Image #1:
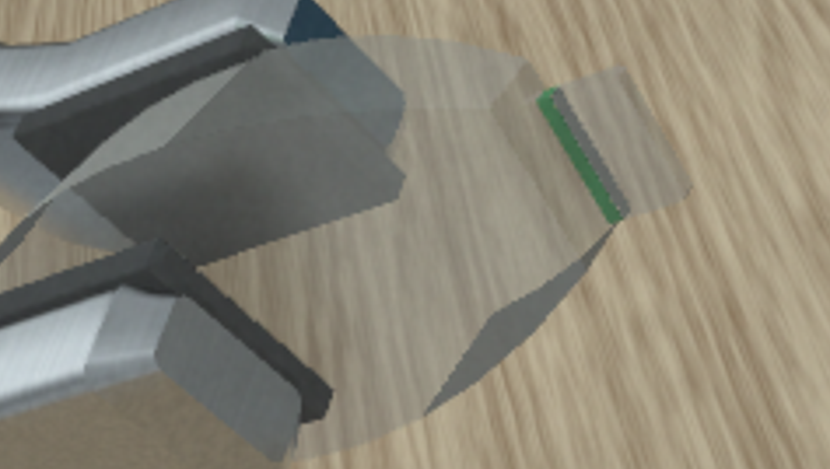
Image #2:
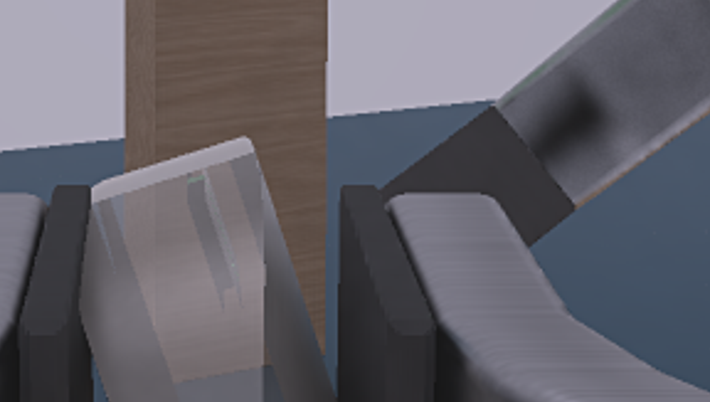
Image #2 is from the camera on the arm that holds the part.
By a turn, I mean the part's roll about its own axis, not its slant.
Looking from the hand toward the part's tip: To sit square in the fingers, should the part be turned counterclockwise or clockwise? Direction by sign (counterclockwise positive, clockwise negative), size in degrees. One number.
-18

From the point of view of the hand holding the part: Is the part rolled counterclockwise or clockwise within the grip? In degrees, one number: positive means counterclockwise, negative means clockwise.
+18

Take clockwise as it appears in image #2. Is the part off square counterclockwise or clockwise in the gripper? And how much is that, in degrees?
Counterclockwise, 18 deg
